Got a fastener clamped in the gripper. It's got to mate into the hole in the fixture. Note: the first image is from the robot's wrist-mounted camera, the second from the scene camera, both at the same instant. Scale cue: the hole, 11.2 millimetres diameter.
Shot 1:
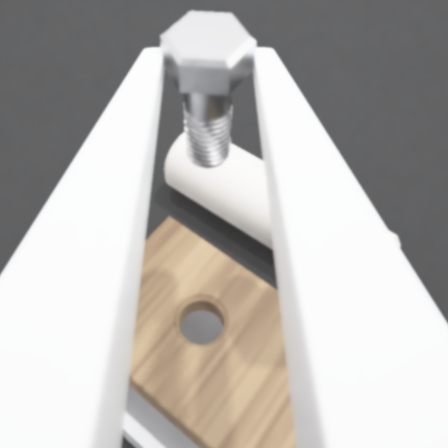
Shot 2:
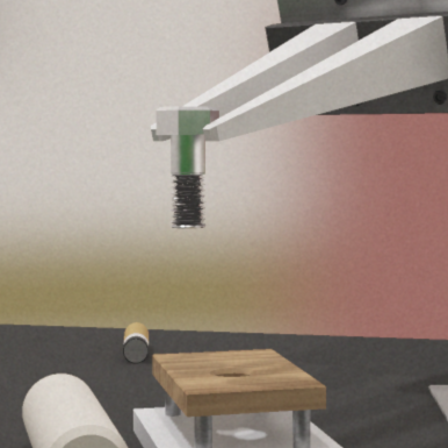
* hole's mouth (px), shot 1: (201, 319)
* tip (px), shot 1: (208, 152)
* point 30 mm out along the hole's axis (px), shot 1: (200, 253)
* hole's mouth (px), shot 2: (233, 372)
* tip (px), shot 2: (188, 227)
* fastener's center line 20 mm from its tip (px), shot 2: (188, 155)
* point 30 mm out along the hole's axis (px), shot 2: (232, 268)
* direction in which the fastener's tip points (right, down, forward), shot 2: [0.00, 1.00, 0.02]
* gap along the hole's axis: 42.9 mm
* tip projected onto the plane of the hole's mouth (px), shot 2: (189, 381)
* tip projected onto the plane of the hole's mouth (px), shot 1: (208, 257)

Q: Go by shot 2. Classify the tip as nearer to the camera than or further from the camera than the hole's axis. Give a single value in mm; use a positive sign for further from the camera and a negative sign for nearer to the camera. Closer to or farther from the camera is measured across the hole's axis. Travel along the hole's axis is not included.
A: -11.7

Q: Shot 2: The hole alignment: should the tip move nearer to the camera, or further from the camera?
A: further

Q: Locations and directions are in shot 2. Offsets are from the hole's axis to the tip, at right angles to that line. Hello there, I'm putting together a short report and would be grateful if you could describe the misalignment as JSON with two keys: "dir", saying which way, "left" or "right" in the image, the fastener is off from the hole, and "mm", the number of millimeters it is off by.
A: {"dir": "left", "mm": 12.5}

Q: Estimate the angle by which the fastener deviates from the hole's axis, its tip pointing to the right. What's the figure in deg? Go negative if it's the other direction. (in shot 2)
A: 0

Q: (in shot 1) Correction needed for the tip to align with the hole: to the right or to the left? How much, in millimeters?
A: 1.9 mm left

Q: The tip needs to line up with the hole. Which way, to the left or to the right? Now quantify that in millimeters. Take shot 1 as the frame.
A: 1.9 mm left
